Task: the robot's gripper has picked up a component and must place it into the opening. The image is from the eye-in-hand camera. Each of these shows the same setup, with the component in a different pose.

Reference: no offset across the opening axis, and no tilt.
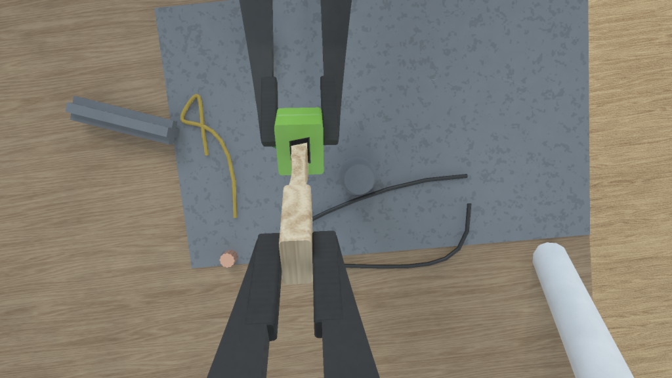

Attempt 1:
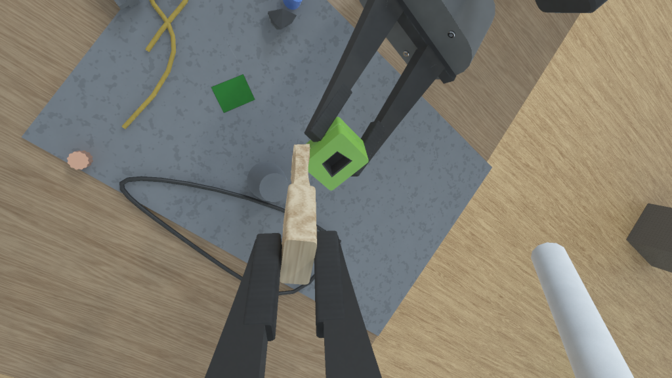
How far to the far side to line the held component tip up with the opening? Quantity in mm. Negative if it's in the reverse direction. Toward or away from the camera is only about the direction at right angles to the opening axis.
12.3
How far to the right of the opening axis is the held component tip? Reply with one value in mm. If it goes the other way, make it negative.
-18.6
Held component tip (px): (300, 153)

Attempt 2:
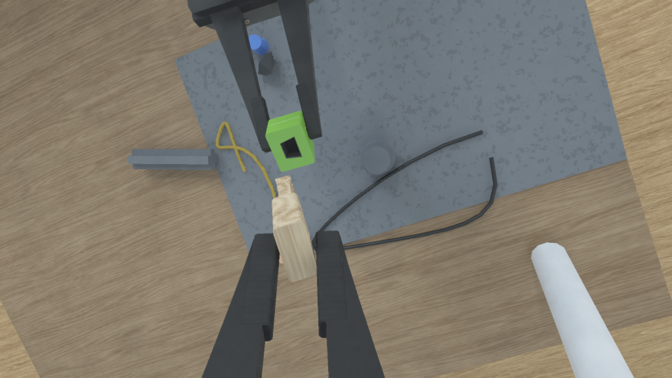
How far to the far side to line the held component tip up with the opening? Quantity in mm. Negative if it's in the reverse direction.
1.4
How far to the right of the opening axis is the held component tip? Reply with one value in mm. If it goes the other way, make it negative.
-0.8
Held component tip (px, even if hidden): (286, 188)

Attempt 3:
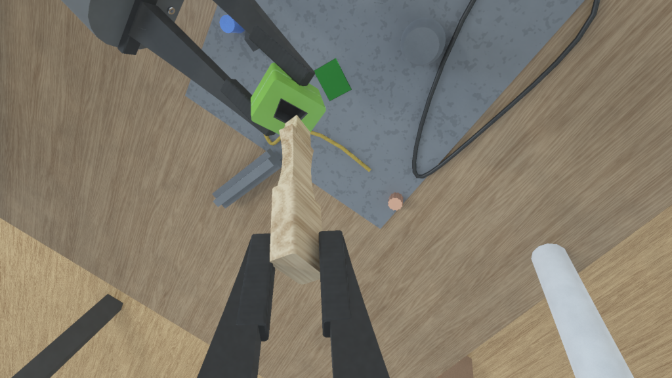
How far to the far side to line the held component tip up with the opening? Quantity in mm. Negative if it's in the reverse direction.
-3.7
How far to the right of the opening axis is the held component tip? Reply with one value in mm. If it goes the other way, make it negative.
2.5
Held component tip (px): (296, 126)

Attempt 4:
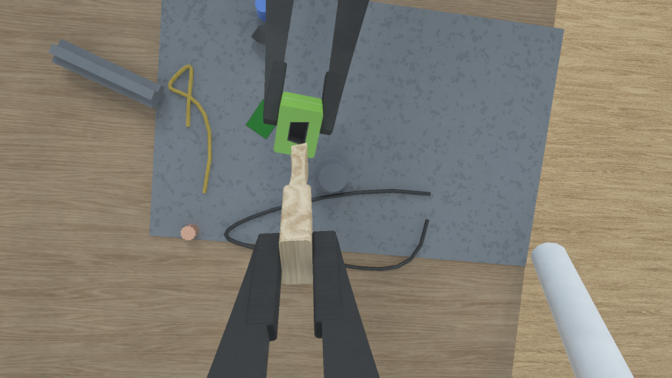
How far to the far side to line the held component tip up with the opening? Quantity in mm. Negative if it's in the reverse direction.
0.8
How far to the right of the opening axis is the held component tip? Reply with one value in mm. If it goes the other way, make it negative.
2.0
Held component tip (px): (299, 153)

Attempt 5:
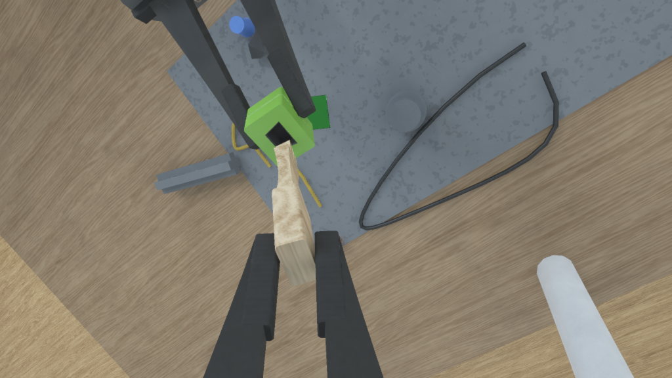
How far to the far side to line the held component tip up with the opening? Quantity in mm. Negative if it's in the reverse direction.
-4.7
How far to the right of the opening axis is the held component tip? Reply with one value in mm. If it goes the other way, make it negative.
2.8
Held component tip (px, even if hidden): (285, 151)

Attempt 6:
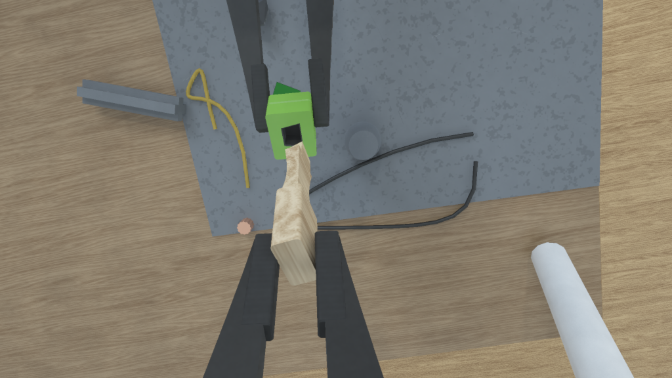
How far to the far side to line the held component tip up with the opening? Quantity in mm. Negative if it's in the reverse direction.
0.9
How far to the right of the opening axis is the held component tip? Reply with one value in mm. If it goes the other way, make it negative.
4.0
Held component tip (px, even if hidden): (299, 153)

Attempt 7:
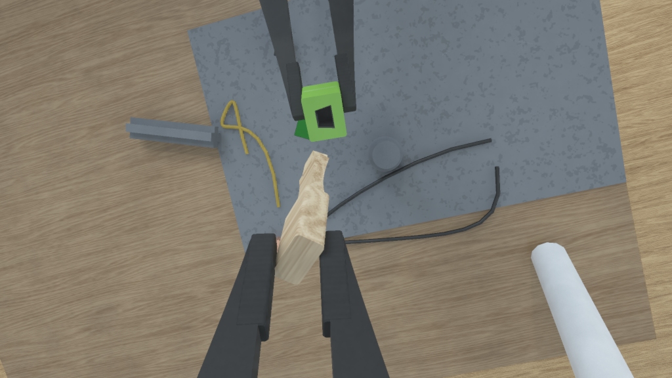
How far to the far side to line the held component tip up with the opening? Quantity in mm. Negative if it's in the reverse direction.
-4.0
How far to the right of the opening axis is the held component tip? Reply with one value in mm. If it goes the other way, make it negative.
-6.1
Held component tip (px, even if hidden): (315, 160)
